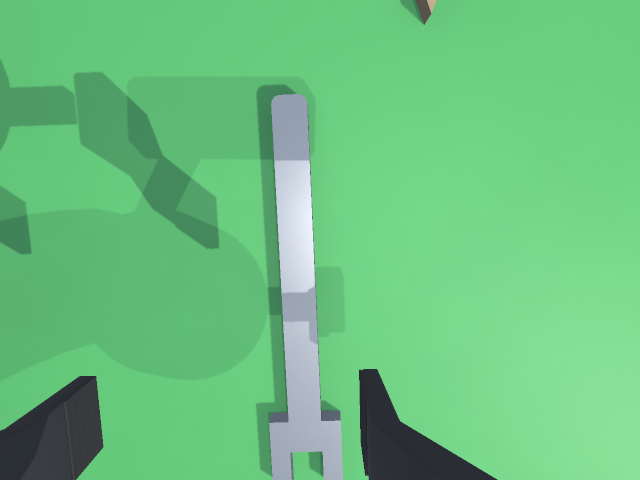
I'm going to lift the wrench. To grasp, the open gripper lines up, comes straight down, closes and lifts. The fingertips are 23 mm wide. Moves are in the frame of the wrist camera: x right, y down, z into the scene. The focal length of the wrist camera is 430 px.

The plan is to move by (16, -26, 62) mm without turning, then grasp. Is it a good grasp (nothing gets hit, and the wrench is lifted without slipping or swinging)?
No.

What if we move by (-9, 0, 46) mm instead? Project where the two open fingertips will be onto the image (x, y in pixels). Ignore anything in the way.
(134, 367) and (326, 362)

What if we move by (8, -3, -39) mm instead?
(47, 469) and (414, 461)
